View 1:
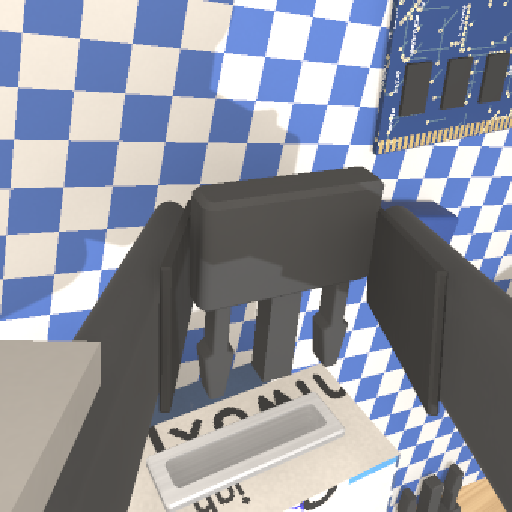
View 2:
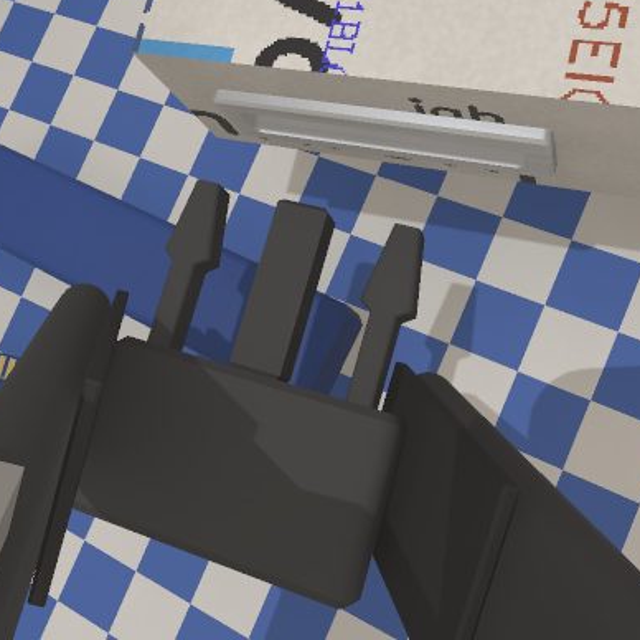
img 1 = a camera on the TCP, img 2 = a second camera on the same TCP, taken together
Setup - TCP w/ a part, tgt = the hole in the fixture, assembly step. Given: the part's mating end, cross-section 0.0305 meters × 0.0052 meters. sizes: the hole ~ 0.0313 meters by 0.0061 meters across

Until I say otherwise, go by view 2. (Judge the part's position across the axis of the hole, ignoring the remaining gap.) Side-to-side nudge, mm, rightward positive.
5.6 mm

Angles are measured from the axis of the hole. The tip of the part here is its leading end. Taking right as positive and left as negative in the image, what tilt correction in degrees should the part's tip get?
-2°

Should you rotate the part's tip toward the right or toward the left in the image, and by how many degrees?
Toward the left, 2°

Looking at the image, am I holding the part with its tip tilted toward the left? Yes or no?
No

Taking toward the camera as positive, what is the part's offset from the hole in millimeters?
-9.6 mm

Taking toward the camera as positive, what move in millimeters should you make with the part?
9.6 mm
